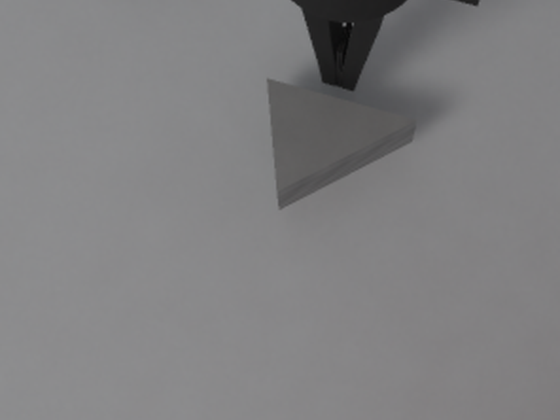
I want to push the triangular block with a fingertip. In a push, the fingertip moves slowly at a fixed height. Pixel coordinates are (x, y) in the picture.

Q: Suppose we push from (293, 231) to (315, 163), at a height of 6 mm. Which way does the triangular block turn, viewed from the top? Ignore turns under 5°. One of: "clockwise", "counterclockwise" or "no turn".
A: clockwise
